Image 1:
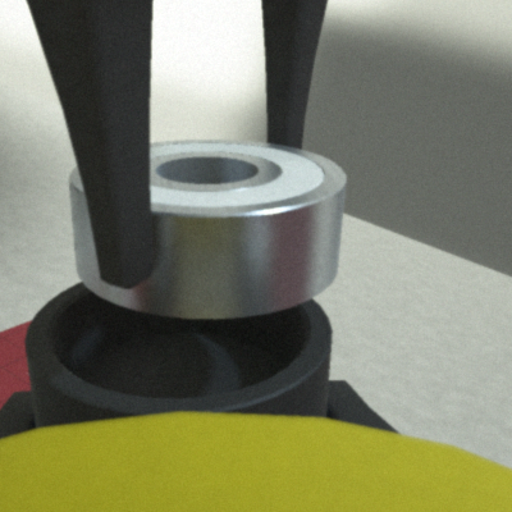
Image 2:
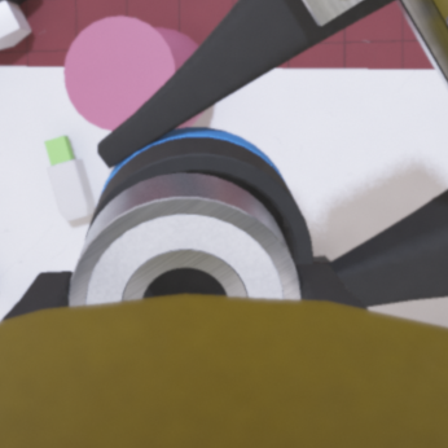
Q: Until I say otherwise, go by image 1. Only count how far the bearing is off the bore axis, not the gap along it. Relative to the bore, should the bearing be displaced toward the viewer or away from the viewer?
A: Toward the viewer
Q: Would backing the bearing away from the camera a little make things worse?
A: Yes
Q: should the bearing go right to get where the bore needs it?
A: no
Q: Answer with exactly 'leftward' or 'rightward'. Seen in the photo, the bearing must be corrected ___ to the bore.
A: leftward
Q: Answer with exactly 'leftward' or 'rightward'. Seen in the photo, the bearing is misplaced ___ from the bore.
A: rightward
